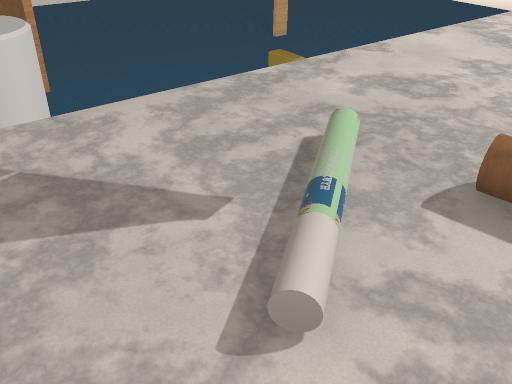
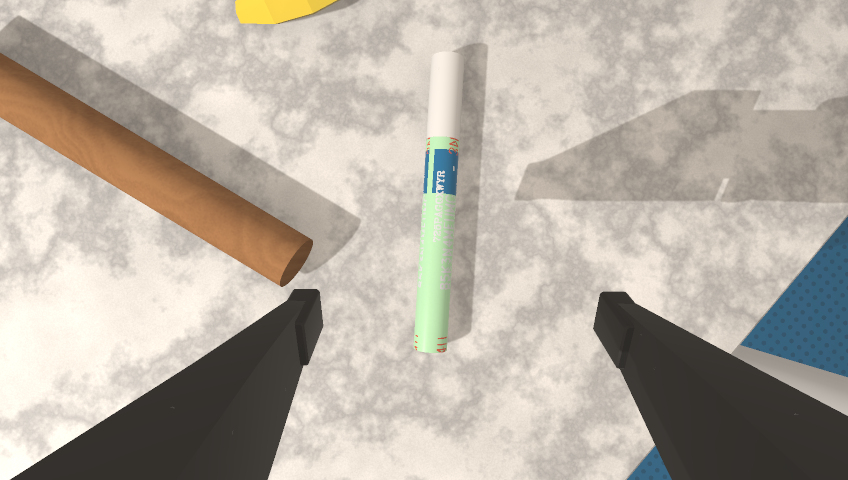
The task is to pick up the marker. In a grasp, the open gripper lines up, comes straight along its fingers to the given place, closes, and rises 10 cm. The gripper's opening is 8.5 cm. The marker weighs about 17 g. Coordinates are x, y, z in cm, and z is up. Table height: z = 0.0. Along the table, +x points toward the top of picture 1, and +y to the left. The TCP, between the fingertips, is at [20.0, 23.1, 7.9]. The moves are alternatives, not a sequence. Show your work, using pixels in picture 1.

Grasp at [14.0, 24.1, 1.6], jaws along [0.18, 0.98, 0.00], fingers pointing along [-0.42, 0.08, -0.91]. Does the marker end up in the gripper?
Open fingertips: [205, 183] and [440, 209]
Their height above the table: 1.6 cm
Way in: clear.
The fingers overlap it by 0.3 cm from their tips.
They meet a corner or a slope.
That's too steep for friction to hold.
Answer: No.

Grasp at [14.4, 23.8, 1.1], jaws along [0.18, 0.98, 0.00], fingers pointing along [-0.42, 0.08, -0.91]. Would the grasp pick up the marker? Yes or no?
Open fingertips: [215, 190] and [443, 215]
Their height above the table: 1.1 cm
Way in: clear.
The fingers overlap it by 0.8 cm from their tips.
Width at the pads: 1.5 cm
Once gripped, the pads press on it about 5° from head-on.
Weight: about 17 g
Center of mass: [326, 189]
The pads can hold that.
Answer: Yes

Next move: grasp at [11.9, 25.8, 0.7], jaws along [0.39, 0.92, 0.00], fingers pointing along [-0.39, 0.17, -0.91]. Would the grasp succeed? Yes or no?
Open fingertips: [165, 221] and [402, 288]
Their height above the table: 0.7 cm
Way in: clear.
The fingers overlap it by 1.3 cm from their tips.
Width at the pads: 1.6 cm
Once gripped, the pads press on it head-on.
Weight: about 17 g
Center of mass: [326, 189]
The pads can hold that.
Answer: Yes

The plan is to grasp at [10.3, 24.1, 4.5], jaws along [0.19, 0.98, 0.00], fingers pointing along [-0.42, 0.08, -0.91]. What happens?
Open fingertips: [188, 163] and [511, 198]
Their height above the table: 4.5 cm
Way in: clear.
Between the pads: nothing. They close 2.9 cm short of it.
Answer: The fingers miss it, and close on air.
